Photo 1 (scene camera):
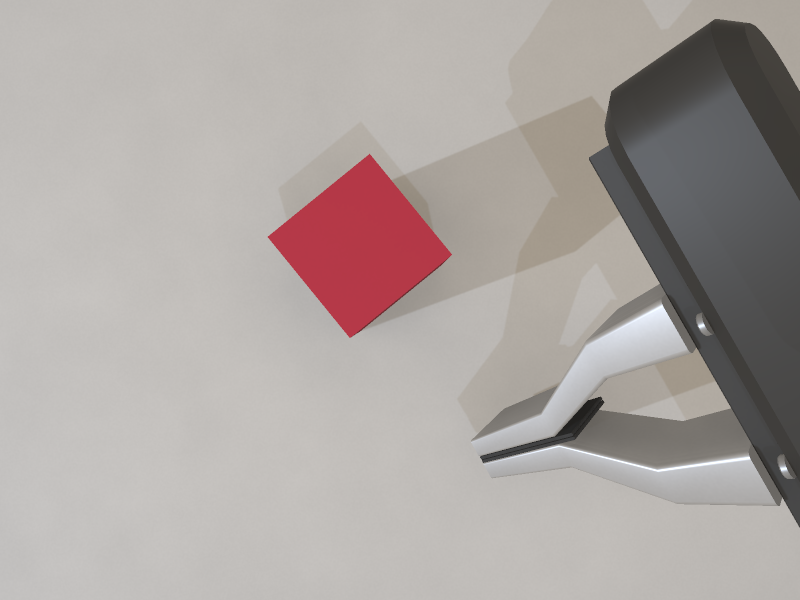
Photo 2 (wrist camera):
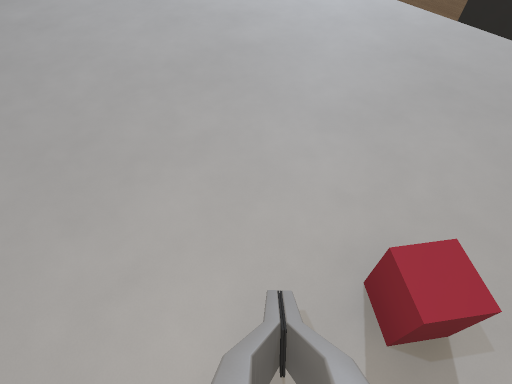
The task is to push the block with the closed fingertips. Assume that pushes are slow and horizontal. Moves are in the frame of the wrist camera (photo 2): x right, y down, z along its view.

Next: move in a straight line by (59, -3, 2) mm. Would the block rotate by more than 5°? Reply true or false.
false

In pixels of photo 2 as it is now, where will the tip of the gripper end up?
(391, 301)

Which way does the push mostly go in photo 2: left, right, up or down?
right

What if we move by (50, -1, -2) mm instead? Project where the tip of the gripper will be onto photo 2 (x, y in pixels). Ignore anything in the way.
(377, 309)

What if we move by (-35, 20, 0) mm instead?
(210, 349)
